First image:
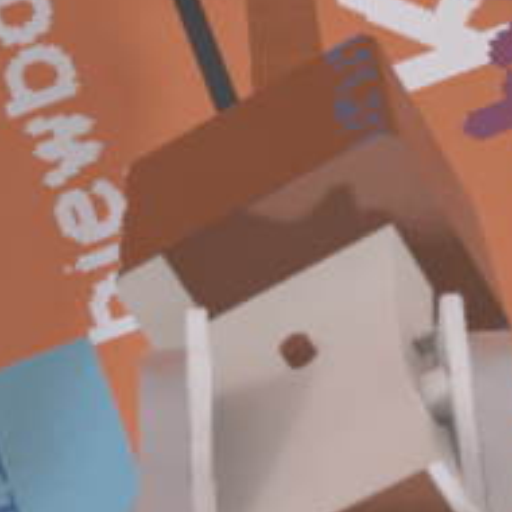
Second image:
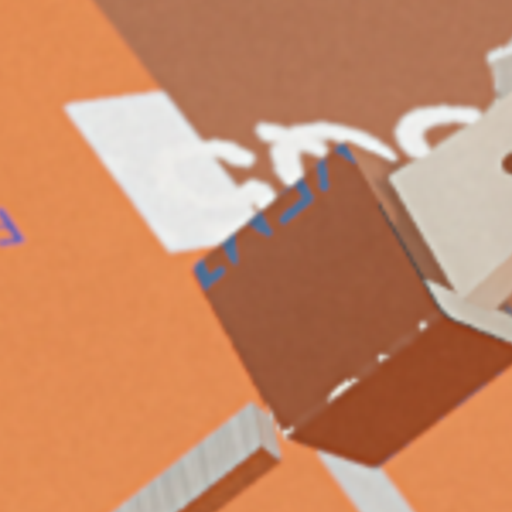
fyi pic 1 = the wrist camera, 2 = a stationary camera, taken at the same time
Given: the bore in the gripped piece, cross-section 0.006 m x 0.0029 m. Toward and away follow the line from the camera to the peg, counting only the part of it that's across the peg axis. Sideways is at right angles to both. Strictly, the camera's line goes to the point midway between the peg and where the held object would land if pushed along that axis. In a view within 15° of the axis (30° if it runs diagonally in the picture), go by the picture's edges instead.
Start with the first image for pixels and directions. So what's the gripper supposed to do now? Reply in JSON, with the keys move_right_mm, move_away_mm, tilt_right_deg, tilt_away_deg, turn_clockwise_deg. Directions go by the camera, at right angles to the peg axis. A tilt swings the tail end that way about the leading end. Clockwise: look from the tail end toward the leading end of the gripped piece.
{"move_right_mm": 0.0, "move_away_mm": 3.9, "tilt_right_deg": 0, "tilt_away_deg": 0, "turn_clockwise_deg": 28}
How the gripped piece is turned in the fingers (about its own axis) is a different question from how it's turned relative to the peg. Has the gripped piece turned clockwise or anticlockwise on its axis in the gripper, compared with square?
anticlockwise
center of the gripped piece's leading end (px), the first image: (300, 192)
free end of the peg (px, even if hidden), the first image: (303, 215)
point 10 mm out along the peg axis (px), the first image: (311, 285)
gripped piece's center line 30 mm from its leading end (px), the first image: (329, 449)
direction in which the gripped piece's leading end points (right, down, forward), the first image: [0.01, -0.49, 0.87]
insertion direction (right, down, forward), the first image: [0.01, -0.49, 0.87]
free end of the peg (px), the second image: (266, 431)
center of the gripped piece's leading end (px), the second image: (282, 369)
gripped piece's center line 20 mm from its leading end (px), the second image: (486, 207)
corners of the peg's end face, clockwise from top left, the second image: (251, 402), (272, 418), (282, 461), (261, 445)
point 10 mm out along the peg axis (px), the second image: (365, 354)
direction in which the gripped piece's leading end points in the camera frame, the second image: [-0.66, 0.54, 0.53]
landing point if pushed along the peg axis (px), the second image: (234, 408)
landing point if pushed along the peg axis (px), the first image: (297, 160)
